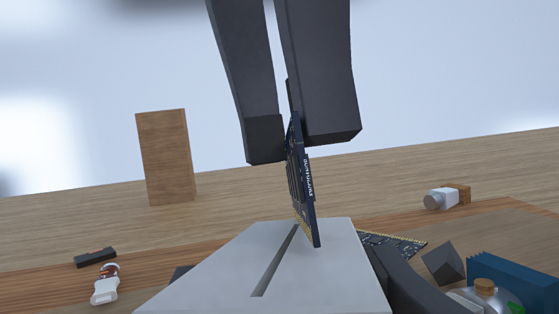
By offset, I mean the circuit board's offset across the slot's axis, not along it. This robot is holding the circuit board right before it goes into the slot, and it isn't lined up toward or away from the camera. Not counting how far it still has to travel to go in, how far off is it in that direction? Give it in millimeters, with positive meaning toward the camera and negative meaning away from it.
-25.1 mm
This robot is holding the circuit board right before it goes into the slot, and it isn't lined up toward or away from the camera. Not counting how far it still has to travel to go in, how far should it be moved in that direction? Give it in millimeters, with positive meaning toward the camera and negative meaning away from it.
+25.1 mm
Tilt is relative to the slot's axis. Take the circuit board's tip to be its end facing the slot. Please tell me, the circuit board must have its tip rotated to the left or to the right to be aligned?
To the left.
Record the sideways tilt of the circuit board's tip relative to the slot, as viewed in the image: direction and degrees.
Right, 5°
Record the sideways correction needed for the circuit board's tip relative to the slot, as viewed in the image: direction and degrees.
Left, 5°
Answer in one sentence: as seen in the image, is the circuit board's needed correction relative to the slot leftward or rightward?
Its needed correction is leftward.
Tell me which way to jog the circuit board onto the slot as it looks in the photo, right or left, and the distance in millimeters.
Left, 5.8 millimeters
